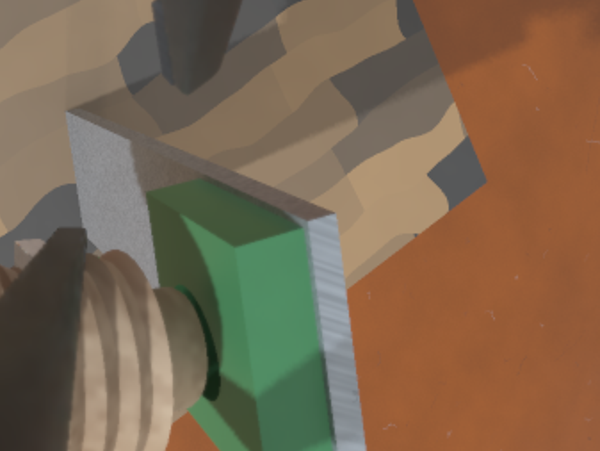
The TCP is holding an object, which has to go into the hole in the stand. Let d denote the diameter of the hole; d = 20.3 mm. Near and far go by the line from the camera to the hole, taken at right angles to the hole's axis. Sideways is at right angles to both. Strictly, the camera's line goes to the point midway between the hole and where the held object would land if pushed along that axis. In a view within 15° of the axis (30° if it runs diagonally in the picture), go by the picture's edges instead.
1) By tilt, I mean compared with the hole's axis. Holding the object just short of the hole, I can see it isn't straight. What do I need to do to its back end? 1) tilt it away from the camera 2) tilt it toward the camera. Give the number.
1
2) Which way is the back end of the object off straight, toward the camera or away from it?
Toward the camera, by 11°.
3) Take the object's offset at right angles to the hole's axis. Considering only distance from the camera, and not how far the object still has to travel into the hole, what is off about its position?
It is too close to the camera
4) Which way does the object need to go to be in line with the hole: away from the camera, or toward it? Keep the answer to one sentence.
It needs to go away from the camera.
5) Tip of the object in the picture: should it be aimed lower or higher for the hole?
higher
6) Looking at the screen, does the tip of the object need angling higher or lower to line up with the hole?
Higher
